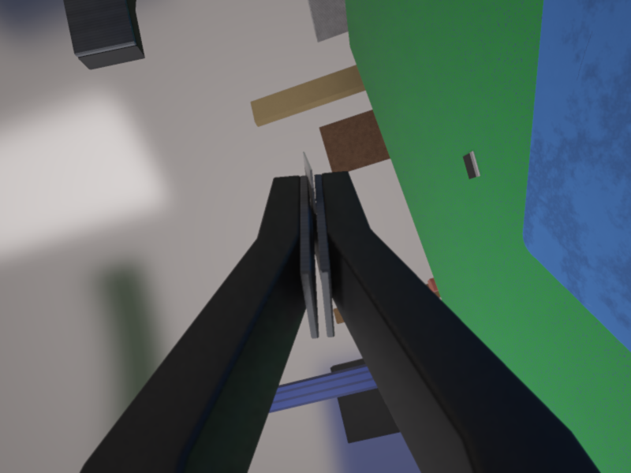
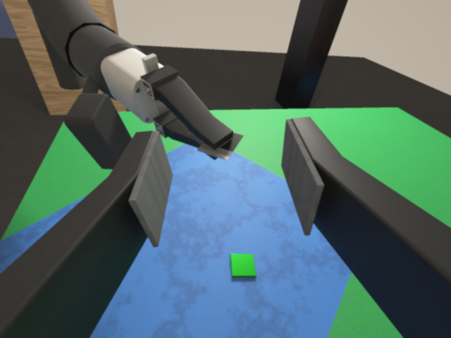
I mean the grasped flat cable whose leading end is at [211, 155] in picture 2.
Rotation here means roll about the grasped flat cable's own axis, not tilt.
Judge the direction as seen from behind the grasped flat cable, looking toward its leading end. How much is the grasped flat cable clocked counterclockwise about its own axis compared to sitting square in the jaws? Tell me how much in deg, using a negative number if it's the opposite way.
-5
